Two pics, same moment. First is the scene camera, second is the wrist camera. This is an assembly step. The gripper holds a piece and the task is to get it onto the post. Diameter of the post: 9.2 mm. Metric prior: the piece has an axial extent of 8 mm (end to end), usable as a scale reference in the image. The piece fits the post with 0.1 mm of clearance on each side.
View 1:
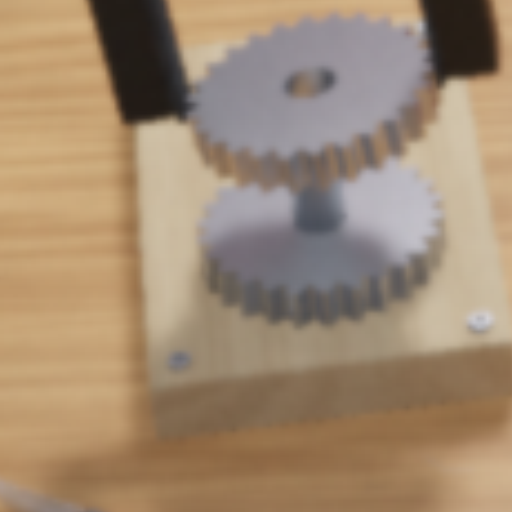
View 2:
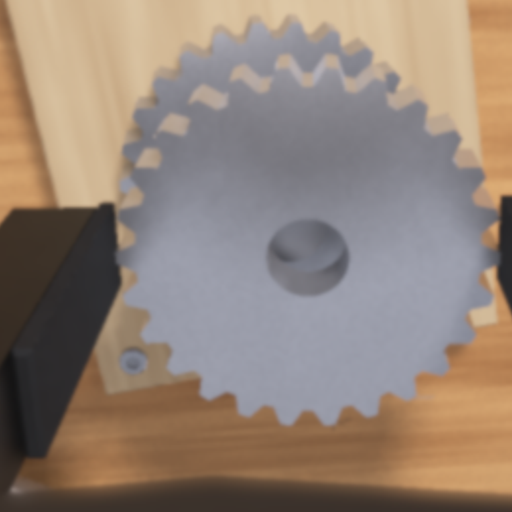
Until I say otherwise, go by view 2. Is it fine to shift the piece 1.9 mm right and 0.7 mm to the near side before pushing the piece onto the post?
Not yet. That move goes the wrong way. Tilt the piece's back end 6° right, pivoting on its leading end. Move the piece 1.9 mm left and 0.7 mm to the near side. Then push it straight on.
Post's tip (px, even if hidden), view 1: (309, 130)
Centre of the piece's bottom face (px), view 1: (319, 118)
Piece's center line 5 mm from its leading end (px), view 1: (313, 94)
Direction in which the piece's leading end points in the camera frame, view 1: [0.18, 0.84, 0.51]
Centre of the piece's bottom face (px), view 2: (308, 235)
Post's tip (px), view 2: (290, 226)
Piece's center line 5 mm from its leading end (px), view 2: (307, 250)
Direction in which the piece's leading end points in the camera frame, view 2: [0.01, -0.36, 0.93]
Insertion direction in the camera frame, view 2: [-0.09, -0.36, 0.93]
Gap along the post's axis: 2.4 mm
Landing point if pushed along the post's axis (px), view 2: (306, 228)
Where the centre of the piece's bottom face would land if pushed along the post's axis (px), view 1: (320, 130)

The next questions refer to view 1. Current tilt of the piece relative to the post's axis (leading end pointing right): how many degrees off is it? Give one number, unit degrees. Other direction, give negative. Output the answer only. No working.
+6

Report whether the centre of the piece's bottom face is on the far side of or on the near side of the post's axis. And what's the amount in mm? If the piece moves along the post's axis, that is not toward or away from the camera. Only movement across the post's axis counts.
Near side, 0.6 mm
